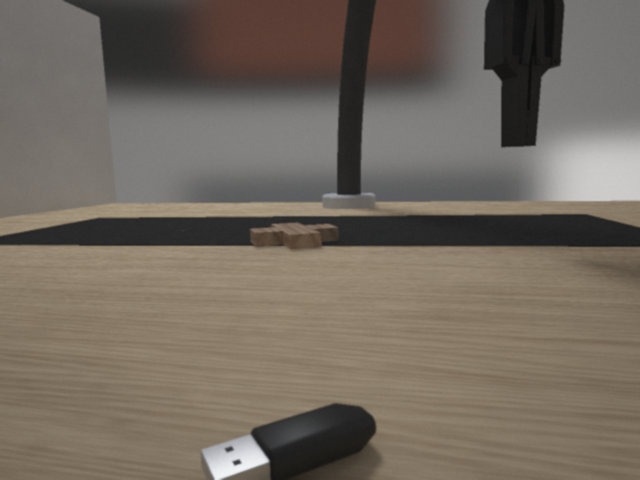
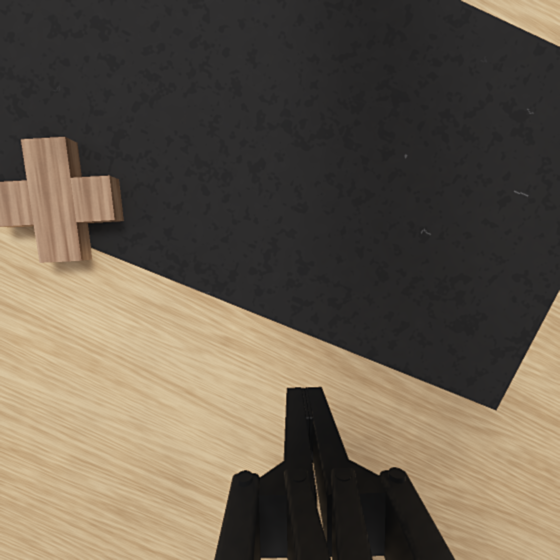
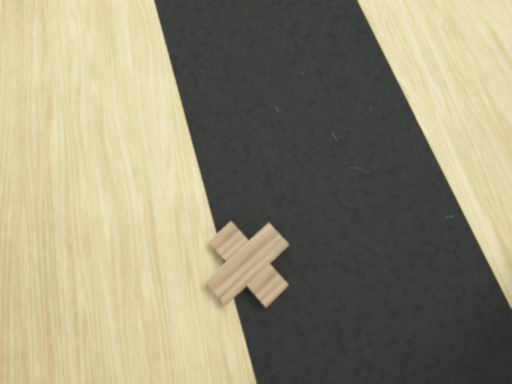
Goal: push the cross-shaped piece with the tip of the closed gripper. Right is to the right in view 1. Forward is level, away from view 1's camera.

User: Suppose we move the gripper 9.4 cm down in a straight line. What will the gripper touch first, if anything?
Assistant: The table
